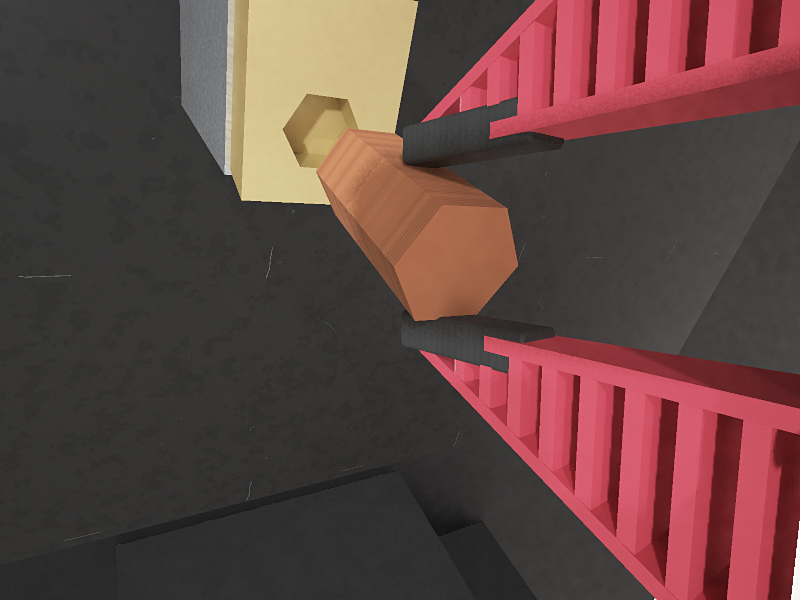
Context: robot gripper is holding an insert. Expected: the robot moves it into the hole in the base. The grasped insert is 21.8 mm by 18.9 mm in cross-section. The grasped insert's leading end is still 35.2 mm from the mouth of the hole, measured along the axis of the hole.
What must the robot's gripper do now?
It's lined up and straight, so push it straight in.
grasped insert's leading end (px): [364, 174]
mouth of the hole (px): [323, 133]
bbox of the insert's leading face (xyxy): [318, 128, 407, 216]
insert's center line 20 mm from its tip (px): [399, 207]
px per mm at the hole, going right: 3.6
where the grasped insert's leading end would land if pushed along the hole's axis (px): [323, 133]
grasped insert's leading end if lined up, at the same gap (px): [365, 174]
